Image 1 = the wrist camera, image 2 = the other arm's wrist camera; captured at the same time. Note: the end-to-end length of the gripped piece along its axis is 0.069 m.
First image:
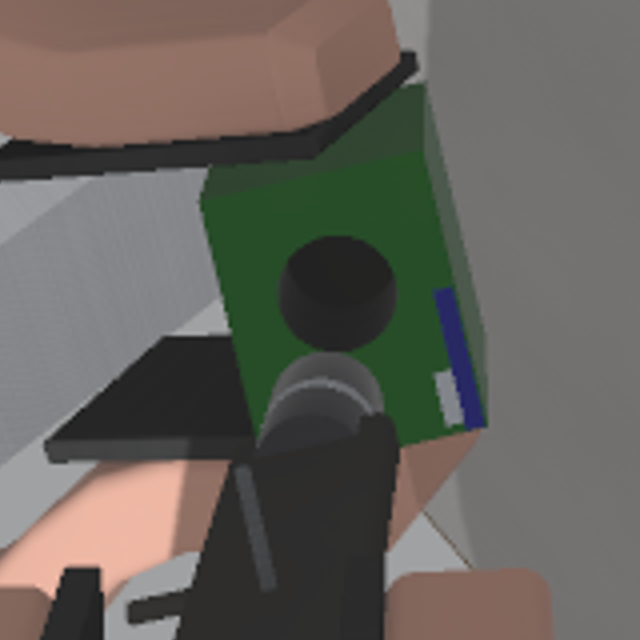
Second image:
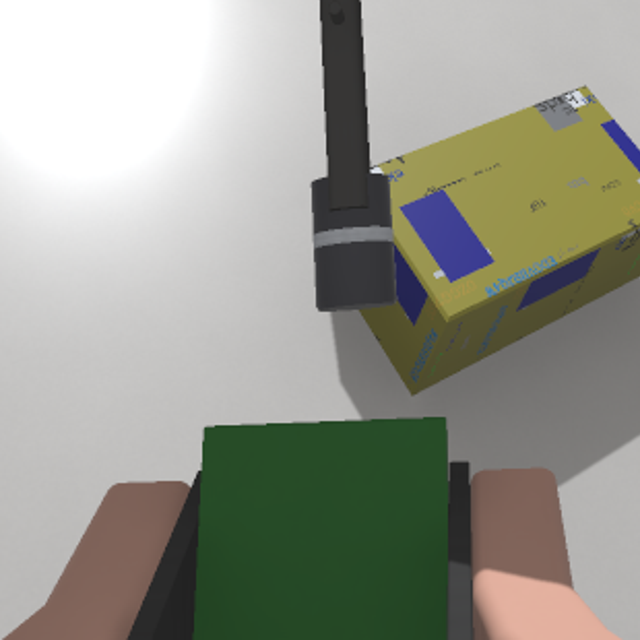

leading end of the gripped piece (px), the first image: [327, 405]
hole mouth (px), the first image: [337, 293]
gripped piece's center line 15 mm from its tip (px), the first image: [304, 504]
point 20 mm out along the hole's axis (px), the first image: [321, 423]
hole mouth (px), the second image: [315, 421]
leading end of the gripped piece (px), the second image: [356, 307]
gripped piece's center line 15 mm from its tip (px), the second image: [347, 134]
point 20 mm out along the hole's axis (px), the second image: [319, 181]
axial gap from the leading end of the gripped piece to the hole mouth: 9.0 mm
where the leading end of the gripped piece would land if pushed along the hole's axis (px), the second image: [356, 420]
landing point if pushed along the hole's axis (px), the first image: [334, 348]

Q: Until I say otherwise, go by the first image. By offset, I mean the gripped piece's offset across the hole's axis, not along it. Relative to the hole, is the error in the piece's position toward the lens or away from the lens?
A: Away from the lens

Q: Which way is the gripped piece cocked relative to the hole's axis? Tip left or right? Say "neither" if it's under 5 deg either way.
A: neither

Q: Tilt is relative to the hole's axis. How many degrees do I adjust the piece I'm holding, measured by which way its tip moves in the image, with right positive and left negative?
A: -2°

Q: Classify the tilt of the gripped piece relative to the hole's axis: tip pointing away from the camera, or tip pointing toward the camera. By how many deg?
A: 3 deg away
